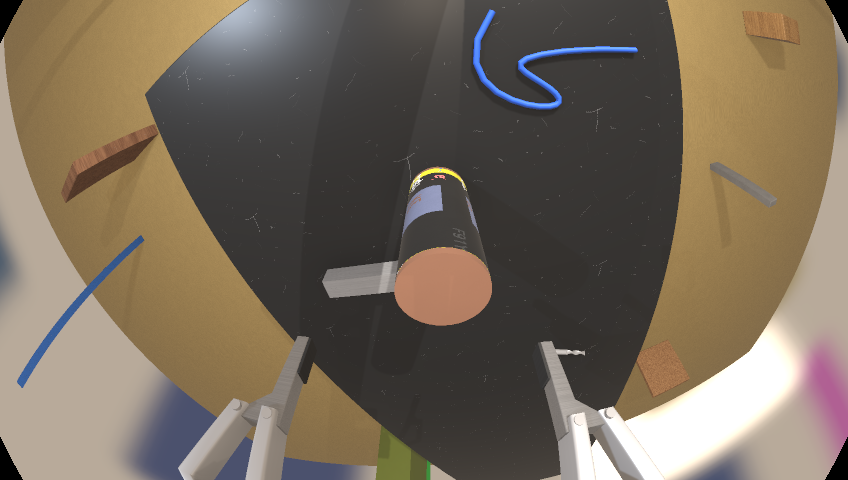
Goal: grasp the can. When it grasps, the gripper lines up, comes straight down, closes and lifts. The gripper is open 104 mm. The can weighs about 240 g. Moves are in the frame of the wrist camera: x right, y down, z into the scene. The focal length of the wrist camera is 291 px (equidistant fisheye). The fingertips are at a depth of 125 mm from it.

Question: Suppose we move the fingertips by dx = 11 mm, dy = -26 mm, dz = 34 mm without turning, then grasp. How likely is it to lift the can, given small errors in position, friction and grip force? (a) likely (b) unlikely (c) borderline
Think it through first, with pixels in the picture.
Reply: Open fingertips: (351, 282) and (533, 284)
Their height above the table: 128 mm
Way in: clear.
The fingers overlap it by 6 mm from their tips.
Width at the pads: 52 mm
Once gripped, the pads press on it head-on.
Weight: about 240 g
Center of mass: (440, 230), 1 mm horizontally from the middle of where it's gripped
The pads can hold that.
Answer: a
